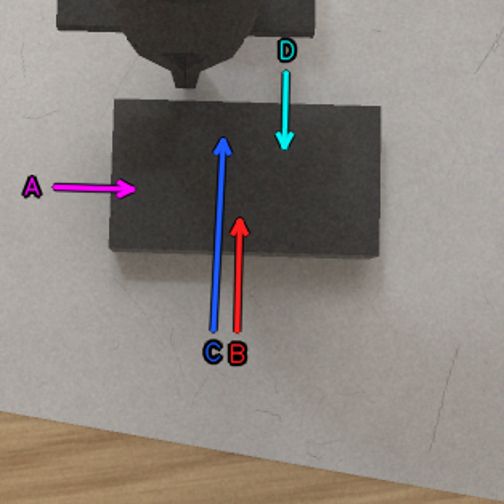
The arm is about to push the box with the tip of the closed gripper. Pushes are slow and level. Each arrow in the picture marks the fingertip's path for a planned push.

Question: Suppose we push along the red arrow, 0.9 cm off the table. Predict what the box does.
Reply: It slides along with almost no turn.
